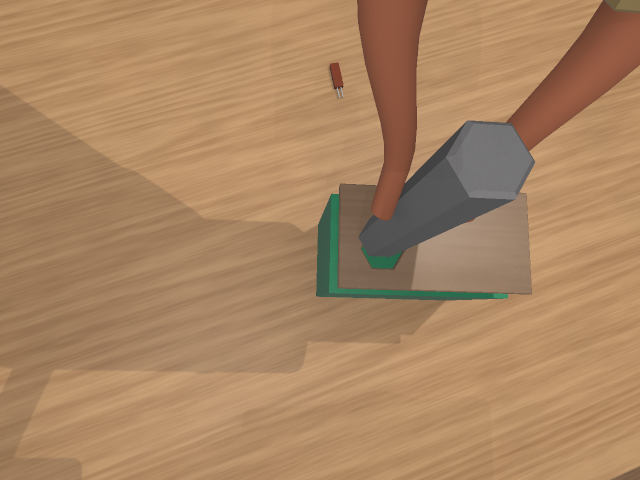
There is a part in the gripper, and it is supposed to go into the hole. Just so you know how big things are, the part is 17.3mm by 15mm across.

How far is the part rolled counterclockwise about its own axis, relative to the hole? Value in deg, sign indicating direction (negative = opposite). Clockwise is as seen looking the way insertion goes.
0

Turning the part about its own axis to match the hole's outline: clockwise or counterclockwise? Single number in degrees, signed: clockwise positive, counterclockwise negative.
0

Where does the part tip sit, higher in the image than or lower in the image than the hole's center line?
Higher

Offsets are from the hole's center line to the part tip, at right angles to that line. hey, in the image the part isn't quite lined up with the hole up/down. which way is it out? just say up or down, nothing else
up

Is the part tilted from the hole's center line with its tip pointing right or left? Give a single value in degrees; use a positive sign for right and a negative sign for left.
0
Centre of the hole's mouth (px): [383, 249]
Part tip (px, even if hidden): [378, 238]
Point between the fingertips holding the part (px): [421, 215]
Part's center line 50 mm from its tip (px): [420, 209]
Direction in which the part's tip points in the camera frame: [-0.08, 0.15, 0.99]
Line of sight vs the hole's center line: 16 degrees
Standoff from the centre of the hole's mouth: 2.8 mm
